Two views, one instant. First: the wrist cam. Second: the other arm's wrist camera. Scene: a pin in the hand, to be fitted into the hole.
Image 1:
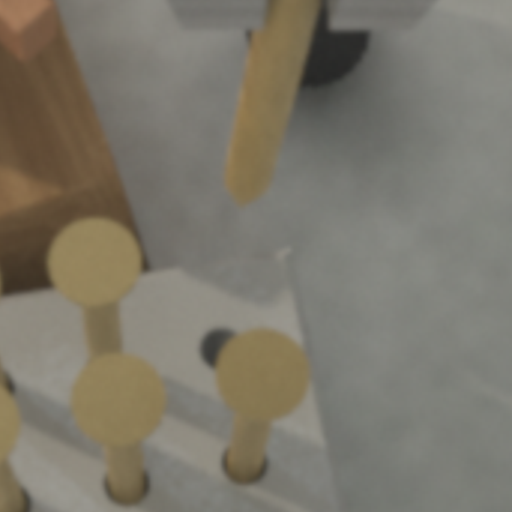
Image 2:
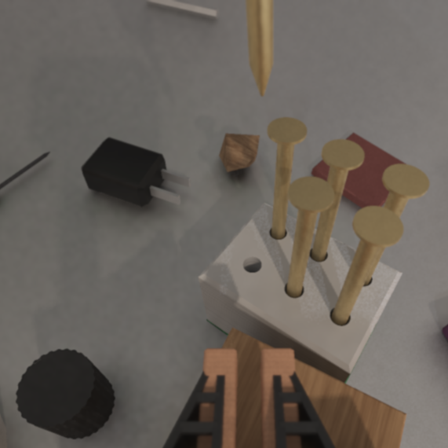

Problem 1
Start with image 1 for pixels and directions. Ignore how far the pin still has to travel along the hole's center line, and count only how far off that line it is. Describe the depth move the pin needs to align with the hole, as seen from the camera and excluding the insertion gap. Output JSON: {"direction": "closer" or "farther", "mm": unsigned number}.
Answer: {"direction": "farther", "mm": 3.2}

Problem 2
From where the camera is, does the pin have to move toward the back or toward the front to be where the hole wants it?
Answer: back

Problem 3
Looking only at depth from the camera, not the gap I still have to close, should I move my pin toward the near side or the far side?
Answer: Toward the far side.

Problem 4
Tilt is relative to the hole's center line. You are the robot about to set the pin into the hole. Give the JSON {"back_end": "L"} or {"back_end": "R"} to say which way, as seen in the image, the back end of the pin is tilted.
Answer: {"back_end": "R"}

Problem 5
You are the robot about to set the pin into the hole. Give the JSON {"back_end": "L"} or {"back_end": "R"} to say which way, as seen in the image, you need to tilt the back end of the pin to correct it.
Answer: {"back_end": "L"}
